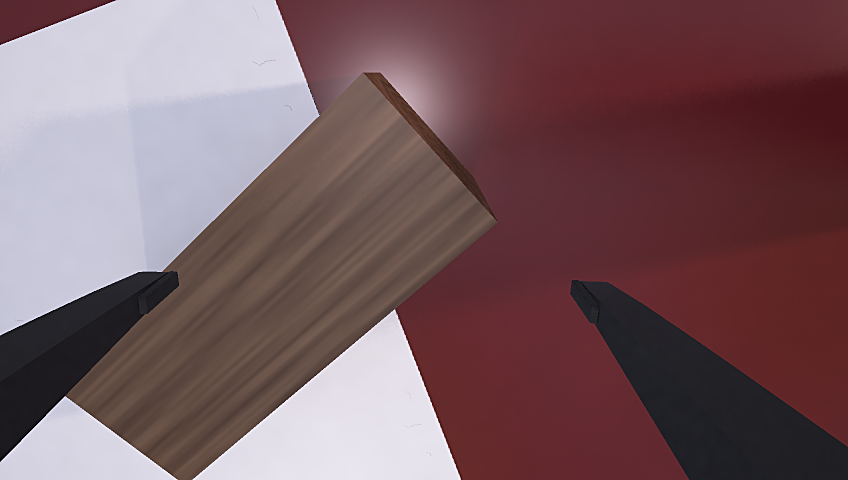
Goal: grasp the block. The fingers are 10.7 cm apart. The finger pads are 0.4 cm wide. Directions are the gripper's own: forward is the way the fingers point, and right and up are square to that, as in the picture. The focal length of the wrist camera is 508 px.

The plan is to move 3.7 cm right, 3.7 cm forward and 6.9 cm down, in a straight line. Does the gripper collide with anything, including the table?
Yes

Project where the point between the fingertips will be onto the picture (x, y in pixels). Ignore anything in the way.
(479, 411)
